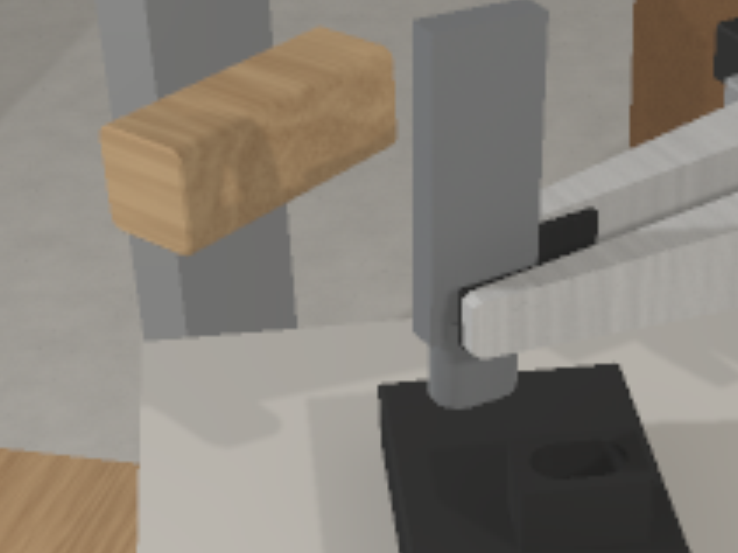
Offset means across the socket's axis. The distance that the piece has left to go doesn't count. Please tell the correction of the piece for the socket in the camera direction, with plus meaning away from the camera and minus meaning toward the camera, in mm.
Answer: -2.1 mm
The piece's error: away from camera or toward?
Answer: Away from the camera.
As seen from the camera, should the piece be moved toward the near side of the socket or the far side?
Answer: near
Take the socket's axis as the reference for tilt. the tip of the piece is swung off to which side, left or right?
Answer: left
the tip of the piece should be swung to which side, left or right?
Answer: right
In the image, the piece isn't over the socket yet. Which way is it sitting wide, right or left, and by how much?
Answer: Left, 15.0 mm
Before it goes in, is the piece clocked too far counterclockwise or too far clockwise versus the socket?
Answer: counterclockwise
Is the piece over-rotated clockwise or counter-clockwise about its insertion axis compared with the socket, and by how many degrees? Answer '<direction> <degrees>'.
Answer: counter-clockwise 22.8
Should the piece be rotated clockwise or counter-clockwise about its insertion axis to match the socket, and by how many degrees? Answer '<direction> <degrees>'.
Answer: clockwise 22.8
